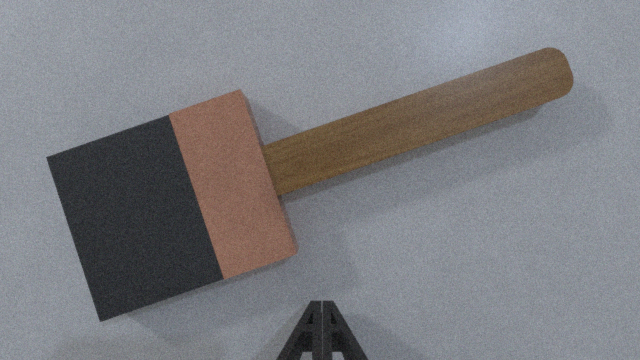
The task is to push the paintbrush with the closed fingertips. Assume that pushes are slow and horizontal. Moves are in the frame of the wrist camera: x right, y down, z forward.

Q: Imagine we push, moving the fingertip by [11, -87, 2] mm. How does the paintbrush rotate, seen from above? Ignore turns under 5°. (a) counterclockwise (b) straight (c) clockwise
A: a
